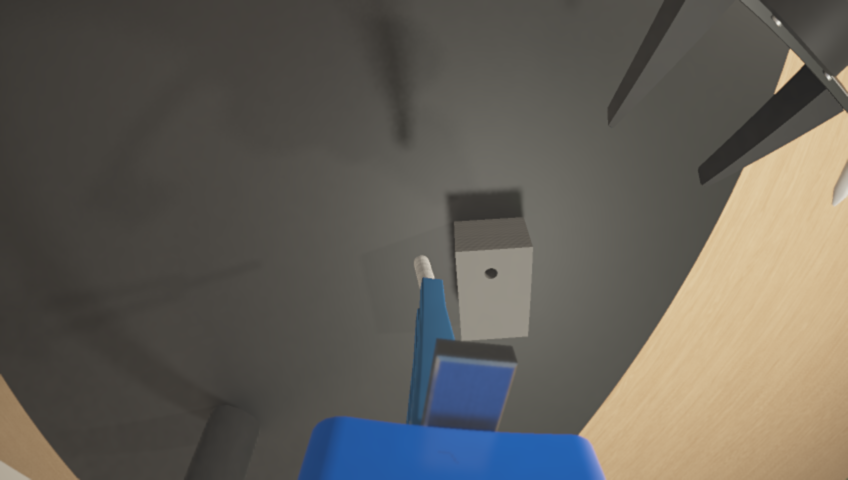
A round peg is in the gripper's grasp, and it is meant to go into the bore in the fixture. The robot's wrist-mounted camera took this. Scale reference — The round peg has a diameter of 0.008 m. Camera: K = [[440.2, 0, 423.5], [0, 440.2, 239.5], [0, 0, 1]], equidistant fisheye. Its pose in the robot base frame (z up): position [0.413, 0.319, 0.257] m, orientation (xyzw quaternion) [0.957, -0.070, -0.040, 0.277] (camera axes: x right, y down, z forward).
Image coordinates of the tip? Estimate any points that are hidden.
(421, 262)

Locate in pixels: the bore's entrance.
(491, 273)

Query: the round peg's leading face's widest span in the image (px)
13

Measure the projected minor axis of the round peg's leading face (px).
12

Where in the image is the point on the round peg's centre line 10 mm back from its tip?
(423, 270)

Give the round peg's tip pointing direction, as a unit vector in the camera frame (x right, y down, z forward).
[-0.12, -0.36, 0.93]

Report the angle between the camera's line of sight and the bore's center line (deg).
37

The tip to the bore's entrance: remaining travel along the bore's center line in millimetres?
31.6 mm

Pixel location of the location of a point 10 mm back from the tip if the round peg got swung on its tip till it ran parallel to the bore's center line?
(420, 273)

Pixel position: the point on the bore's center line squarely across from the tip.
(495, 306)

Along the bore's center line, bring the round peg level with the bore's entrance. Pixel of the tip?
(423, 231)

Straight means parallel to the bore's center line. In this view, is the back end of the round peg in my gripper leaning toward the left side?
No

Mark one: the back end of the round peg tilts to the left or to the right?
right

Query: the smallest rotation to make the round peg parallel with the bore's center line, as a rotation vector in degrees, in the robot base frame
[10, -11, 0]

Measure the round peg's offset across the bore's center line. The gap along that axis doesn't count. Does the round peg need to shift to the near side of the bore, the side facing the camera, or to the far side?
far

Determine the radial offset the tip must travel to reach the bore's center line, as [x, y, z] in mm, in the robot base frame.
[37.0, -36.4, 0.0]

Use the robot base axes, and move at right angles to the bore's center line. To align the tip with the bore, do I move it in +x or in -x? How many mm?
37.0 mm +x

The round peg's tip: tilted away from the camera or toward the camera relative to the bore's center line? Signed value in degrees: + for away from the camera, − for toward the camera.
11

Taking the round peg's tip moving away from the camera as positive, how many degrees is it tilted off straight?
11°
